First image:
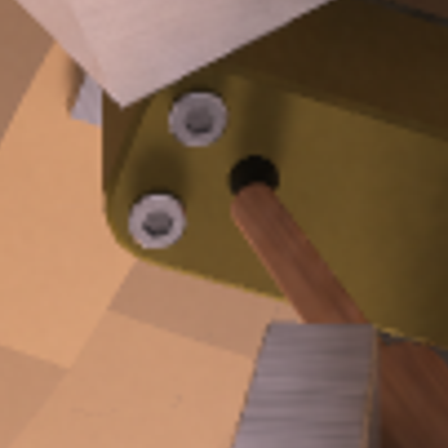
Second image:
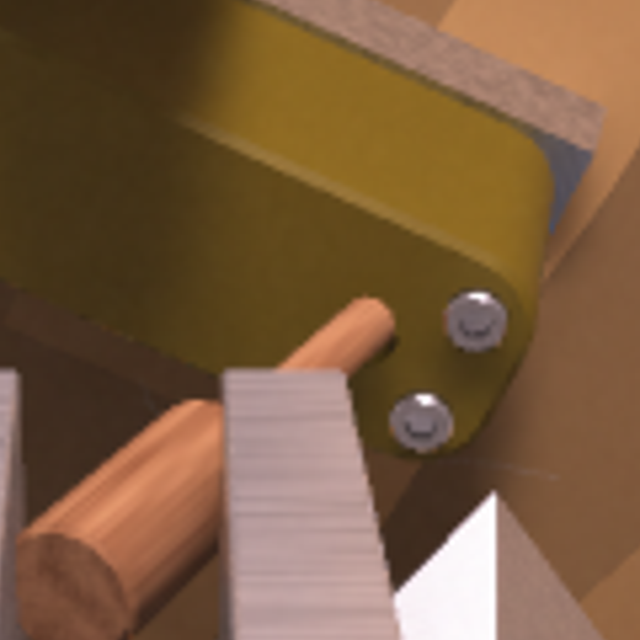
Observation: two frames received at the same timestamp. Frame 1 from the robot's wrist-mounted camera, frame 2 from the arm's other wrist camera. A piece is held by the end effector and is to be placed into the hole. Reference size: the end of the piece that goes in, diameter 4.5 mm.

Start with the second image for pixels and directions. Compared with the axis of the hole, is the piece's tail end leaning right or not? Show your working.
Tip at [371, 320]
50 mm back along its center line: [100, 564]
If it were straight, that would be at [286, 633]
The difference has a component of 198.7 px left
At about 14.55 px/mm, that's 198.7 / 14.55 = 13.7 mm
Its tail end leans asin(13.7 / 50) = 16° that way, so its tip points right
Final answer: No
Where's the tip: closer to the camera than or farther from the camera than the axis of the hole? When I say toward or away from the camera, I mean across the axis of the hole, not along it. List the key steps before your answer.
The second image: tip at [371, 320], hole at [368, 339]
The first image: tip at [252, 203], hole at [253, 179]
Let g be the gap along the axis, d the offset away from the second image's camera, and s the offset to the right in the second image
s ≈ -0.2 mm
In the second image it looks -1.6 mm out along the axis: 0.45 g + 0.9 d = -1.6
In the first image it looks 2.1 mm out along the axis: 0.46 g - 0.84 d - 0.29 s = 2.1
Solving: g = 0.6 mm, d = -2.1 mm
Final answer: Closer
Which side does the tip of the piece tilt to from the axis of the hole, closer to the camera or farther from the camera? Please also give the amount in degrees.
0 degrees
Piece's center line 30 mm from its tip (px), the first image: [379, 384]
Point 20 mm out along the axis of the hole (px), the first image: [272, 288]
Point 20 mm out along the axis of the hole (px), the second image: [338, 448]
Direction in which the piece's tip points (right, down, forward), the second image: [0.44, -0.42, 0.79]
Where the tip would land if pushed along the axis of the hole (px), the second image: [372, 317]
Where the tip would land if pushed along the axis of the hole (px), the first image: [251, 199]
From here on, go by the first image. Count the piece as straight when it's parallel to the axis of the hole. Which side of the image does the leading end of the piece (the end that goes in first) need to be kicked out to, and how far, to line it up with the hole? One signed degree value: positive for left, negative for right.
-15°
